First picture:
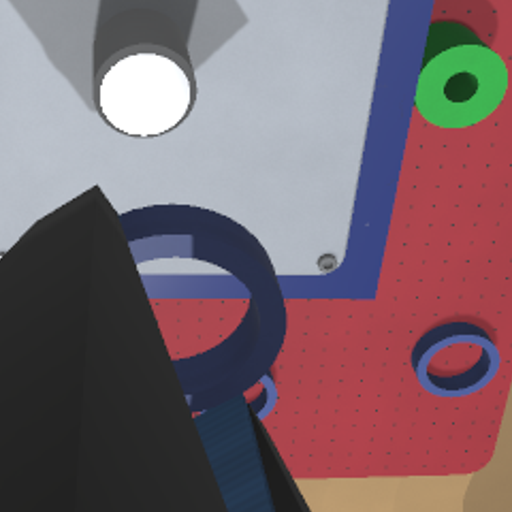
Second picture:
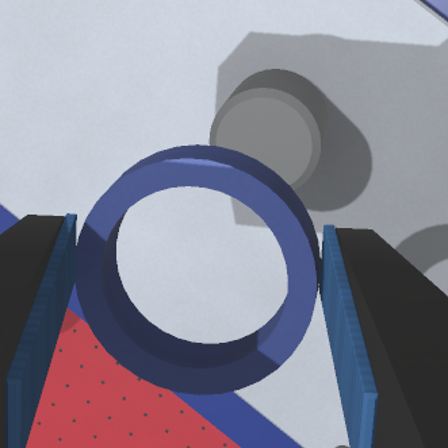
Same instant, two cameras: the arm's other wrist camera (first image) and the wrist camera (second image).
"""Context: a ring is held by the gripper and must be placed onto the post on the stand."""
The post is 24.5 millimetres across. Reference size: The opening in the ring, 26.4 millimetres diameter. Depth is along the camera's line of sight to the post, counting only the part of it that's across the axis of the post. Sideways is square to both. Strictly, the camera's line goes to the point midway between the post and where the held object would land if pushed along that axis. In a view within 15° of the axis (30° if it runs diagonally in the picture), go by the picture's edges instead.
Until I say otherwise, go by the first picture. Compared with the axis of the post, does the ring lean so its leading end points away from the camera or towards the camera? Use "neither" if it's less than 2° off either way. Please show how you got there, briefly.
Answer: Leading end at [166, 295]
10 mm back along its center line: [172, 340]
If it were straight, that would be at [172, 340]
The difference has a component of 0.0 px towards the camera
At about 5.3 px/mm, that's 0.0 / 5.3 = 0.0 mm
Its rear end leans asin(0.0 / 10) = 0° that way
Answer: neither
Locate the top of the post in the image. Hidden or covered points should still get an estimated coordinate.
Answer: [145, 95]
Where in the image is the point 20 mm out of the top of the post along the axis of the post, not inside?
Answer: [150, 136]
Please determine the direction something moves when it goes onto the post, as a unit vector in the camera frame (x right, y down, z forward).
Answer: [-0.02, -0.43, 0.90]
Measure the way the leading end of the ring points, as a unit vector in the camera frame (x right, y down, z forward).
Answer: [-0.02, -0.43, 0.90]
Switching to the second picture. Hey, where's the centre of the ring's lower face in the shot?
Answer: [203, 258]
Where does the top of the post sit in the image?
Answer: [263, 144]
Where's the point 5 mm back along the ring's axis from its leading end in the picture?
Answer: [197, 270]
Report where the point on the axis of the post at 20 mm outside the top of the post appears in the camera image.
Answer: [250, 170]
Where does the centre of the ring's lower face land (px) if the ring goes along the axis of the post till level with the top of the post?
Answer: [264, 140]
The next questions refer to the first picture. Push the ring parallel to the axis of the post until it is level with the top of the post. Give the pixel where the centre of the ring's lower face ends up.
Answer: [141, 97]
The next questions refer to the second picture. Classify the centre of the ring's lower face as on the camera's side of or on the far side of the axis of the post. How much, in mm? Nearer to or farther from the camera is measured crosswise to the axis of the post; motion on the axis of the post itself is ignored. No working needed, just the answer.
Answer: 0.9 mm to the camera's side
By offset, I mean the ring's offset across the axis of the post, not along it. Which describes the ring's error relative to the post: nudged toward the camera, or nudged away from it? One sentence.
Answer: It's nudged toward the camera.
